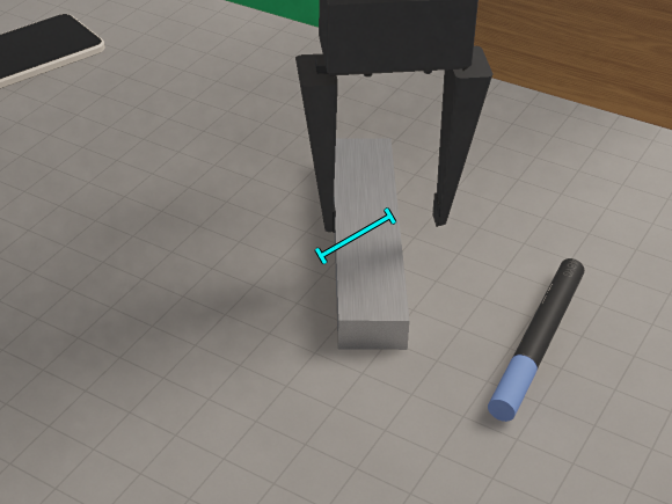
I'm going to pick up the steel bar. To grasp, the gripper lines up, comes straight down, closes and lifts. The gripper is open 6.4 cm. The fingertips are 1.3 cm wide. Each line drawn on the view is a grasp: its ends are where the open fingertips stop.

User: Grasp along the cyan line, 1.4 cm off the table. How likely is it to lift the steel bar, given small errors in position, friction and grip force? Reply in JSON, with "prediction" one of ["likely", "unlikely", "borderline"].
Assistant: {"prediction": "unlikely"}
